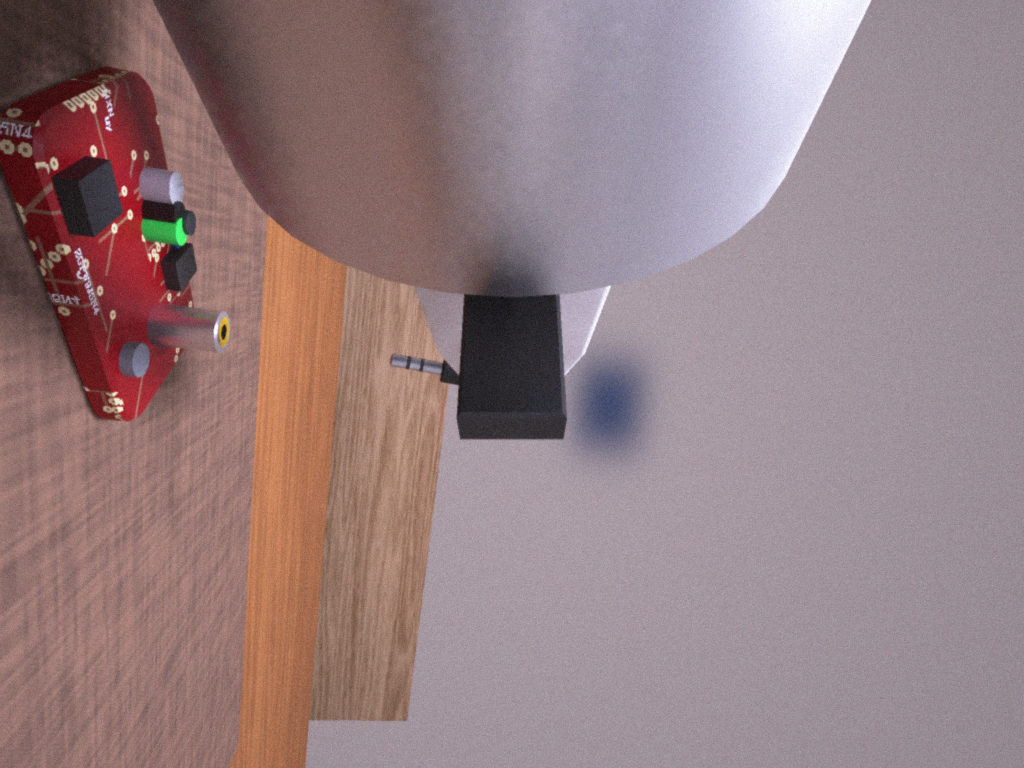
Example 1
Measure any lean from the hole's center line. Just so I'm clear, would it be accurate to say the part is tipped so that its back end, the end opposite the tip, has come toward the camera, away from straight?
No
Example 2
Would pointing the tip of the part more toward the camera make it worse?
Yes
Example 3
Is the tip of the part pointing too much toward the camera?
Yes
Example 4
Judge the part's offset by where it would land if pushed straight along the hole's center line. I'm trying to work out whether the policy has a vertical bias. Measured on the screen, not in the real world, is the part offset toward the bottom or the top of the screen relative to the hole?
Bottom
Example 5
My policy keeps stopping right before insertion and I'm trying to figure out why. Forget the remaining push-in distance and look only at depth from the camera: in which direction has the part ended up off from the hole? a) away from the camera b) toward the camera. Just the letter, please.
a
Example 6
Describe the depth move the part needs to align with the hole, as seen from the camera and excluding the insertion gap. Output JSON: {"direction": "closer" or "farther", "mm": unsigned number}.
{"direction": "closer", "mm": 1.5}
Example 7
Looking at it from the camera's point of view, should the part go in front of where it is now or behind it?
front
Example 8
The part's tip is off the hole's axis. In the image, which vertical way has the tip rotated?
Up
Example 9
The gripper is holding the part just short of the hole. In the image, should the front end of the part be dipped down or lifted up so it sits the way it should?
down
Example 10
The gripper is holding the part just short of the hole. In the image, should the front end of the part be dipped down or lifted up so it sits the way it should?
down
